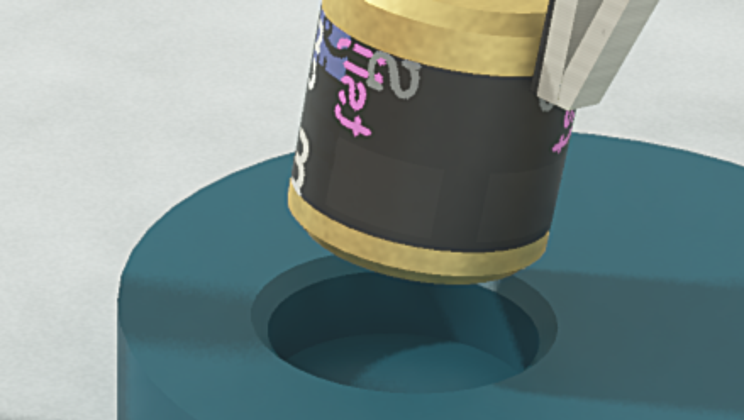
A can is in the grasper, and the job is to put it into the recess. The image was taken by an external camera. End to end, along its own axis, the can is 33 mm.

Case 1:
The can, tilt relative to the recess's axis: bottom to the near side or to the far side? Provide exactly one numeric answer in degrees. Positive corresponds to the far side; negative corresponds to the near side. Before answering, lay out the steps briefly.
If it were straight, the can would be seen about 64° from end-on
It's seen about 68° from end-on
Its back end leans 68 - 64 = 4° to the far side, so its bottom points to the near side
Final answer: -4
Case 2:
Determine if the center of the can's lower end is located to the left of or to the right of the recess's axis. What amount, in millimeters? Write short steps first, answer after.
Bottom at x=414, y=235, recess at x=404, y=318
Gap along the axis ≈ 10.7 mm
Pushed straight in, it lands at x=410, y=315
Its miss has a component of 5.7 px right
Scale that way ≈ 8.43 px/mm
Offset = 5.7 / 8.43 = 0.7 mm
Final answer: 0.7 mm right
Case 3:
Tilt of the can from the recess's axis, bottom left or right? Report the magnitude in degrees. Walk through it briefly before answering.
Bottom at x=414, y=235
20 mm back along its center line: x=445, y=75
If it were straight, that would be at x=423, y=77
The difference has a component of 22.5 px right
At about 8.78 px/mm, that's 22.5 / 8.78 = 2.6 mm
Its back end leans asin(2.6 / 20) = 7° that way, so its bottom points left
Final answer: 7° left
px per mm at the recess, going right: 8.4
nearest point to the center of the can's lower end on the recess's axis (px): x=408, y=237
